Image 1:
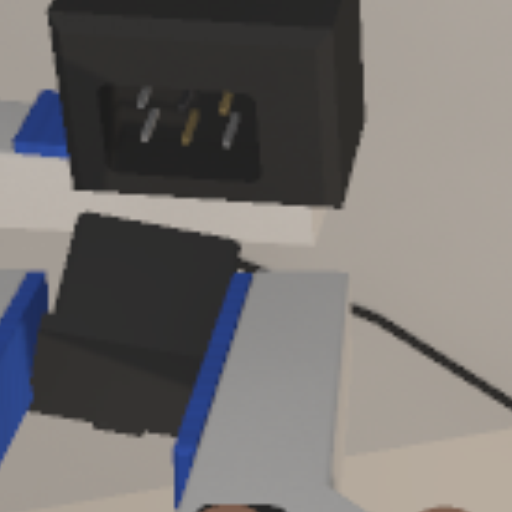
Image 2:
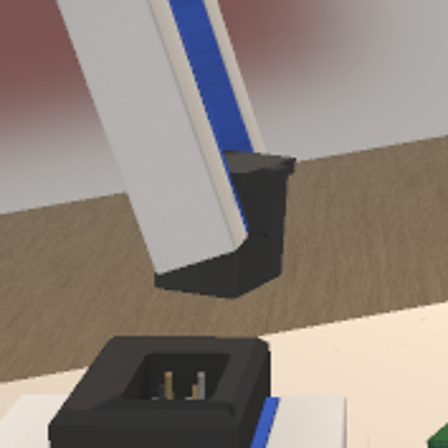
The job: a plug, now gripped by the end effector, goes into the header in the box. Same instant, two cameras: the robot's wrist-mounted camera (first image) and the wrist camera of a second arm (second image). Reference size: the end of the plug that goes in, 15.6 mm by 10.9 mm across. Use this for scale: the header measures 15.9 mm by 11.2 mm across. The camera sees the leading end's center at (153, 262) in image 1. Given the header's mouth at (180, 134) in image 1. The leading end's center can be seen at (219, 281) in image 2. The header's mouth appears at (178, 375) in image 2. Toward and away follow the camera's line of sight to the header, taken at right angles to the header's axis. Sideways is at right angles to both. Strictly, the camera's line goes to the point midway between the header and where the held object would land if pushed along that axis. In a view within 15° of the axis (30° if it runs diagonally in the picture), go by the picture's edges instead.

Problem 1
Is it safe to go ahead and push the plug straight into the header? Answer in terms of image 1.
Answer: No. Tilt the plug's tail end 6° left and 2° closer to the camera, pivoting on its leading end. Turn it 14° counterclockwise, as seen from its tail end. Move the plug 1.9 mm left and 5.4 mm closer to the camera. Then slide it straight in.
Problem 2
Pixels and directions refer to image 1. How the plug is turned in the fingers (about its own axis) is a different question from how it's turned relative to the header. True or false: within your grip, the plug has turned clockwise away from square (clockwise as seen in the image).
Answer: True
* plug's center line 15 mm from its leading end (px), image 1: (127, 385)
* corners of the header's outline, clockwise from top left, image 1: (95, 83), (254, 94), (262, 183), (107, 172)
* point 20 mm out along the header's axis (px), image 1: (127, 271)
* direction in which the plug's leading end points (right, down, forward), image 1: [0.02, -0.61, 0.80]
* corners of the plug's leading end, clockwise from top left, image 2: (150, 288), (205, 264), (283, 275), (235, 300)
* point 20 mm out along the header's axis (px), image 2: (171, 221)
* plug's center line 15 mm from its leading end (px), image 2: (227, 161)
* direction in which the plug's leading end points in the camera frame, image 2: [-0.09, 0.99, 0.15]
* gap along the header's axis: 12.4 mm
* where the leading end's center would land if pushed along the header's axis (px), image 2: (223, 375)
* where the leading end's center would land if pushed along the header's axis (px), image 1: (183, 178)
